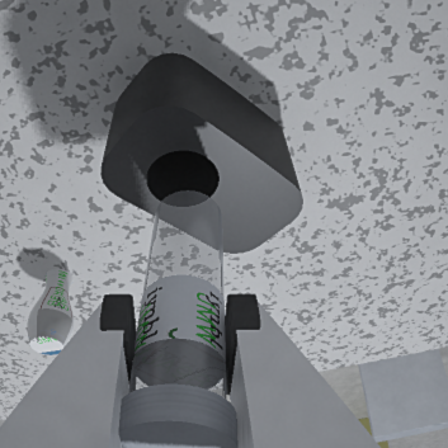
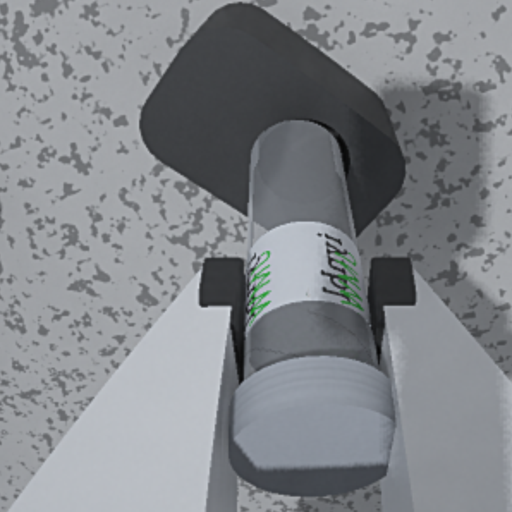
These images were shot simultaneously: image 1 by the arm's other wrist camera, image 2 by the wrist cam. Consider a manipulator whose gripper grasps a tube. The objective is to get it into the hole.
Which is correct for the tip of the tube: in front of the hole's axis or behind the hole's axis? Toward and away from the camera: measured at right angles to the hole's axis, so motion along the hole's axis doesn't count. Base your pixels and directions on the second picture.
In front

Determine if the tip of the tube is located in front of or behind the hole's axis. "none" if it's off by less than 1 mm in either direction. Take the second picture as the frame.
In front

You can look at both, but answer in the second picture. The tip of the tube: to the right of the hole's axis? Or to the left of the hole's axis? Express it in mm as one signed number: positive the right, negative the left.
-2.0

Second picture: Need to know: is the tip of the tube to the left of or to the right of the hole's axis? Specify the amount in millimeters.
Left, 2.0 mm

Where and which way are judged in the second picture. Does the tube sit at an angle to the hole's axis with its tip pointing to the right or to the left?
Left

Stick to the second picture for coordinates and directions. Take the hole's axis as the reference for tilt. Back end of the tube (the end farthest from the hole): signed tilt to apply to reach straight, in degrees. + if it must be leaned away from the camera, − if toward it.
-8°

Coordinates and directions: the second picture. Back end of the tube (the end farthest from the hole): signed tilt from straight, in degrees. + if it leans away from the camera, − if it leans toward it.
8°
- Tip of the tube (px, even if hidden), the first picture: x=188, y=217
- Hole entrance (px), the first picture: x=182, y=180
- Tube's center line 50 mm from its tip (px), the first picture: x=180, y=343
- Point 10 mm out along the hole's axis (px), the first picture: x=182, y=200
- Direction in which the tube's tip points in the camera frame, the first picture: [0.02, -0.76, 0.65]
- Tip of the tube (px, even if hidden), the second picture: x=295, y=157
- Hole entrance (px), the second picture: x=303, y=162
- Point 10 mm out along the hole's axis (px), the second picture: x=303, y=179
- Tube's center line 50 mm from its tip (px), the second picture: x=306, y=314
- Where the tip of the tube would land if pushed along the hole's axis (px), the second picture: x=296, y=140
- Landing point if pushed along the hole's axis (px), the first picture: x=188, y=194

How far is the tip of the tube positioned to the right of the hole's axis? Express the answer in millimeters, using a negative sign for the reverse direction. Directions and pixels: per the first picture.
1.7

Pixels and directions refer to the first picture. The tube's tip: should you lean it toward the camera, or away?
toward

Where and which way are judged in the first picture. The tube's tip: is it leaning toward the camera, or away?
away
